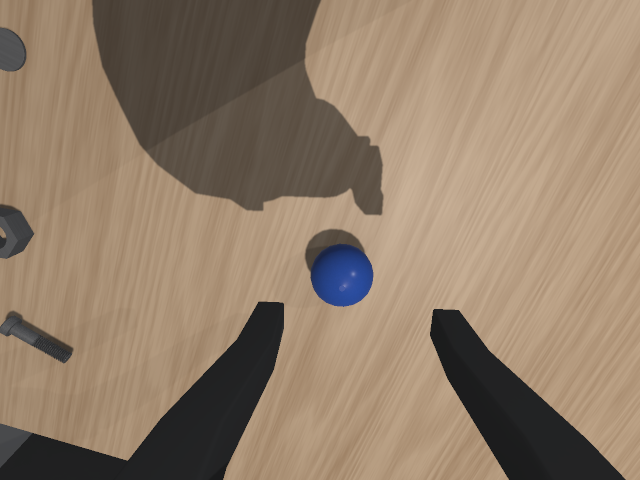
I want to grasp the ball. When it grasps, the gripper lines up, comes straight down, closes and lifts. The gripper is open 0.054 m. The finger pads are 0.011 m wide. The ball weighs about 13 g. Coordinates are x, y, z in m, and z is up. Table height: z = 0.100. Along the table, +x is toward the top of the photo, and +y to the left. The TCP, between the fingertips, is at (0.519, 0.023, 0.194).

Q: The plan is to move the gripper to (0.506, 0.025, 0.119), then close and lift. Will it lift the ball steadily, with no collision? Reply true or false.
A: true
